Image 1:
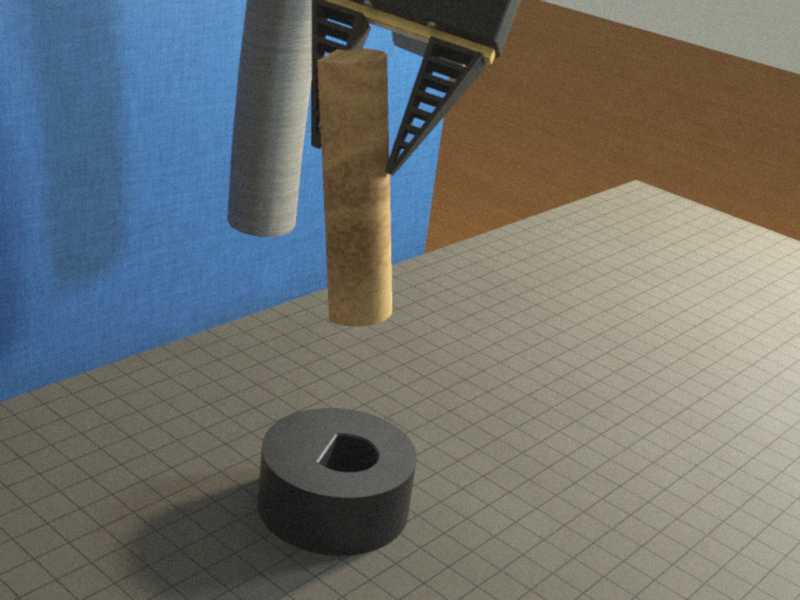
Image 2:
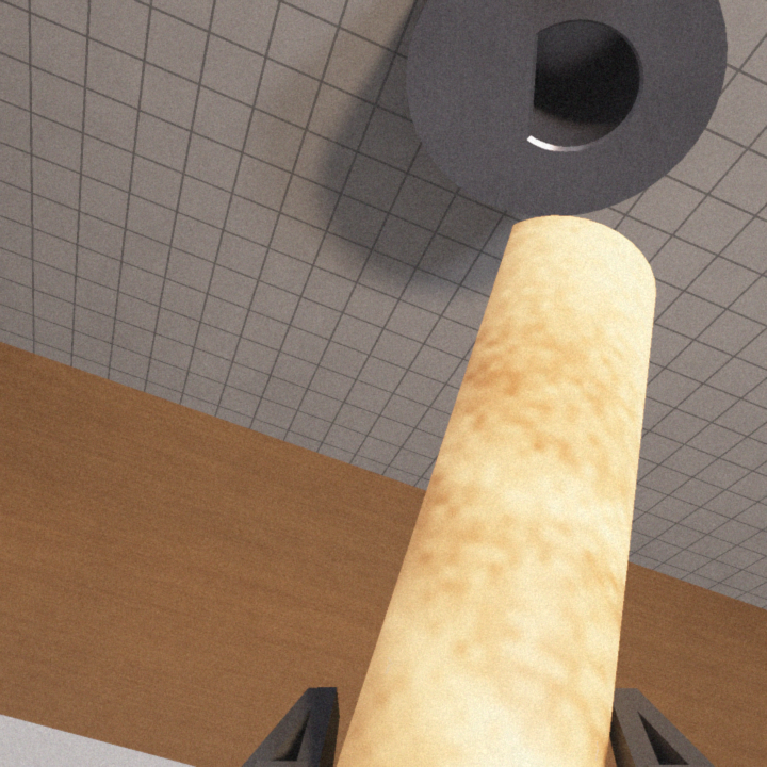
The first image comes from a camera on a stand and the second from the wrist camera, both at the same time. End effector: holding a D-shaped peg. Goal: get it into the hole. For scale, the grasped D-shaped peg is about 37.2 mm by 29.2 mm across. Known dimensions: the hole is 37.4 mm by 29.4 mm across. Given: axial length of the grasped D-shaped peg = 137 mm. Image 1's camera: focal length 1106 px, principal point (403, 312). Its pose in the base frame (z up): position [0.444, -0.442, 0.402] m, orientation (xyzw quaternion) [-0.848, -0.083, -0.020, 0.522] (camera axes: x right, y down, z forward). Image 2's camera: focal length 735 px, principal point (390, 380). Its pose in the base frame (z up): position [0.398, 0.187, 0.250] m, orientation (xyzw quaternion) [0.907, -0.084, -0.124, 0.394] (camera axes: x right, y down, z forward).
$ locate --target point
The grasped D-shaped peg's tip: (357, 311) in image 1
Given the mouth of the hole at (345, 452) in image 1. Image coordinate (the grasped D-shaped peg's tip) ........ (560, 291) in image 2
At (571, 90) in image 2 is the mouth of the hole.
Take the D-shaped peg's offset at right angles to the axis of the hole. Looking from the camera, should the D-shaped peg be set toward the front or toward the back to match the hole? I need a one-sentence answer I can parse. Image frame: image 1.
It should be set toward the front.

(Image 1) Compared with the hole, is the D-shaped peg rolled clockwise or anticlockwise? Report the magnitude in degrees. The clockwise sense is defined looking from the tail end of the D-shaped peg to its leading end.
0°

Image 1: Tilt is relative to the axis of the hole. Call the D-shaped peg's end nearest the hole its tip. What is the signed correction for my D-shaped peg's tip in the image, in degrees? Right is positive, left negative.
-8°

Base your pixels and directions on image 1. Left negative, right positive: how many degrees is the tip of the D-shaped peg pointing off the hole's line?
8°

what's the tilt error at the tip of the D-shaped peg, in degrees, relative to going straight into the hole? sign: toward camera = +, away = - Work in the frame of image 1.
+3°

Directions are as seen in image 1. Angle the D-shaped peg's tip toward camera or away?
away
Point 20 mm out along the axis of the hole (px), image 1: (348, 423)
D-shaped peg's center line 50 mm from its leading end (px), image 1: (354, 224)
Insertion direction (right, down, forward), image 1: [-0.12, 0.88, 0.45]
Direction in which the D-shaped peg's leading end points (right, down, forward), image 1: [0.01, 0.91, 0.41]
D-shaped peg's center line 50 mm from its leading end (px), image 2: (515, 486)
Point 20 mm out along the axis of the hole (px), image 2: (572, 125)
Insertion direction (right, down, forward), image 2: [0.16, -0.74, 0.66]
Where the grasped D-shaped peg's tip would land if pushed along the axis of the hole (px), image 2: (562, 86)
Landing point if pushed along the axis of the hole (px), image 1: (341, 450)
